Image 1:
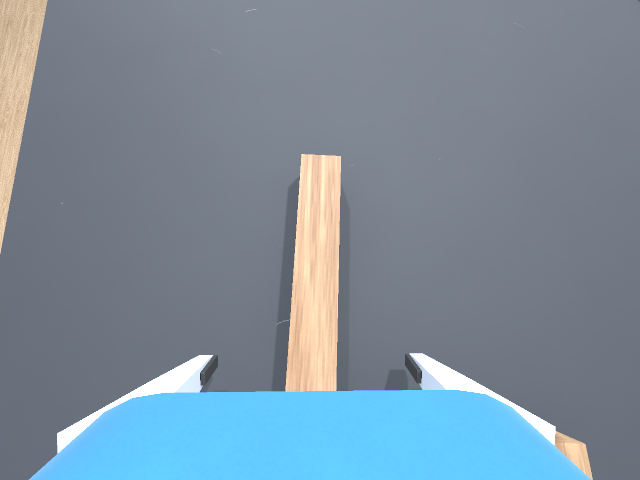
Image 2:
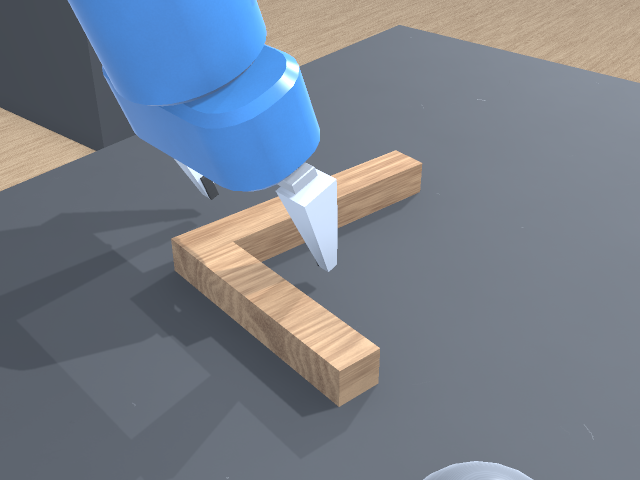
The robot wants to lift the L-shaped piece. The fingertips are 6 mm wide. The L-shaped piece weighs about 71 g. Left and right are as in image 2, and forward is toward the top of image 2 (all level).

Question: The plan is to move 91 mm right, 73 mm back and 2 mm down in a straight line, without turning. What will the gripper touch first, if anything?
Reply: The L-shaped piece
